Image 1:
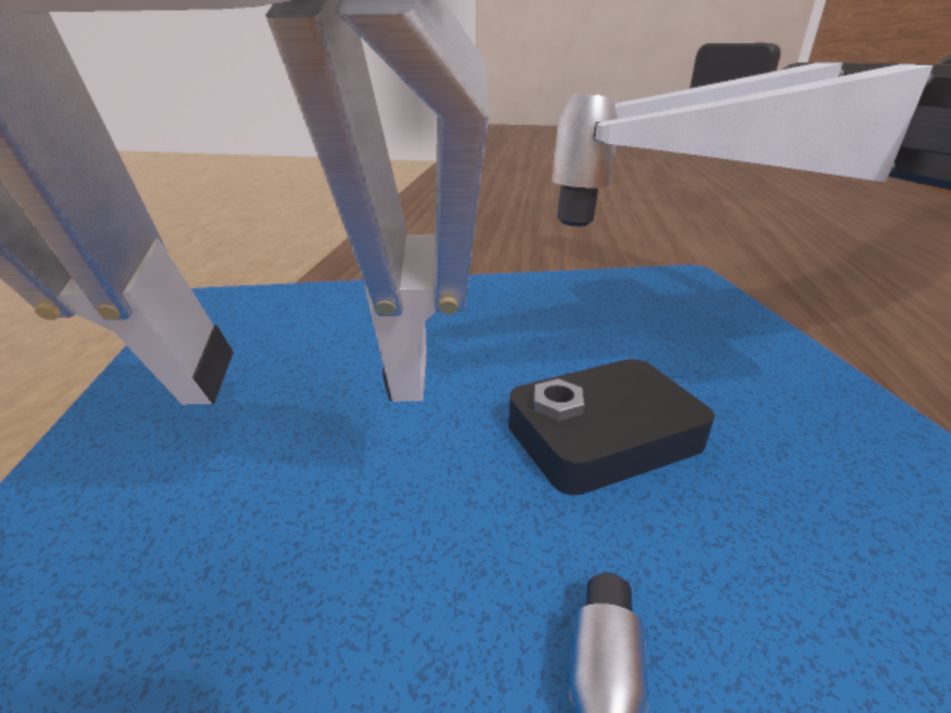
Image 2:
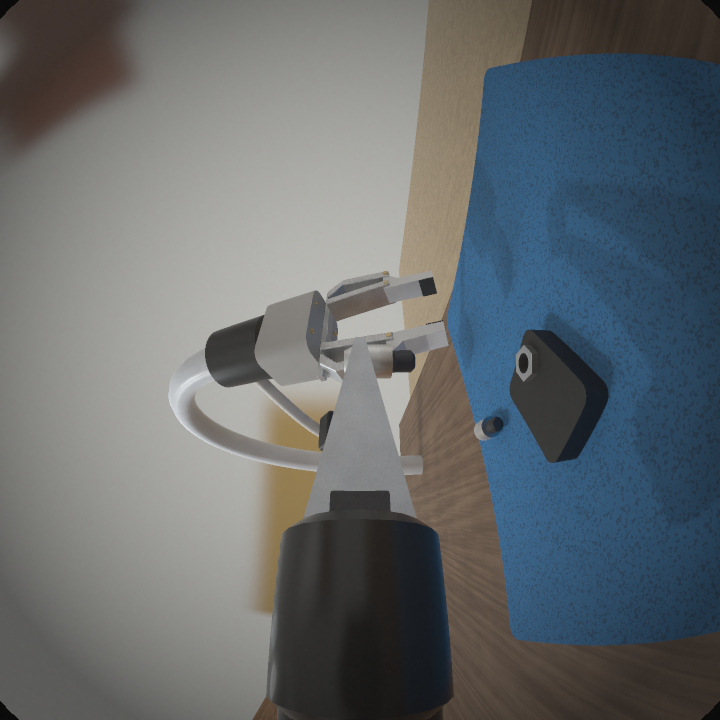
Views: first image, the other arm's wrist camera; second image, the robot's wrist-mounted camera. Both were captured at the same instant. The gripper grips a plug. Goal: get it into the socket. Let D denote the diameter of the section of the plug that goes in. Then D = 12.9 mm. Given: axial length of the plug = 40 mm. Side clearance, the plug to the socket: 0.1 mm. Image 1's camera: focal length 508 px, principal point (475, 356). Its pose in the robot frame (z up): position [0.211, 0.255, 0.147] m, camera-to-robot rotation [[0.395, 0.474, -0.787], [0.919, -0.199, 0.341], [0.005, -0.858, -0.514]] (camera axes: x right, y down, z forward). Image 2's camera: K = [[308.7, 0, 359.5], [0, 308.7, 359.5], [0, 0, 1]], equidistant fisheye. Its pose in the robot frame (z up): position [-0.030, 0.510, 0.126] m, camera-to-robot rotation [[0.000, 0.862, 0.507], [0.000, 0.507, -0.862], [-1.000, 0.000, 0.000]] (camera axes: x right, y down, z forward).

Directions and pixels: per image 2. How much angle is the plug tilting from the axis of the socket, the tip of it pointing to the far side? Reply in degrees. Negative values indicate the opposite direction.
+4
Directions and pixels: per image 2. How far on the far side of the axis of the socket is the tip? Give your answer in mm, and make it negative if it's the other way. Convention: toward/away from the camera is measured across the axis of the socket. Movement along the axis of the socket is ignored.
-0.2
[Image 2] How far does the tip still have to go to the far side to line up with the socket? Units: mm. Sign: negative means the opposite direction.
+0.2
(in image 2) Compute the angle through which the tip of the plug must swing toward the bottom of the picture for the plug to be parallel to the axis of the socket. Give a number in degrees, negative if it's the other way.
0
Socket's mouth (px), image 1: (559, 393)
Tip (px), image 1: (574, 223)
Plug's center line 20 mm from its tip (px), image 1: (582, 163)
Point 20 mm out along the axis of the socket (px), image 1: (563, 353)
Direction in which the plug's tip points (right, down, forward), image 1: [-0.05, 0.88, 0.47]
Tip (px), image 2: (413, 361)
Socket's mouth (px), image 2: (523, 363)
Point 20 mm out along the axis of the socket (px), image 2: (496, 363)
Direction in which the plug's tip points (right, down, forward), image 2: [1.00, -0.01, 0.06]
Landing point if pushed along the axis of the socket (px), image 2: (523, 361)
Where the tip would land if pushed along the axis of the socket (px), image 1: (556, 392)
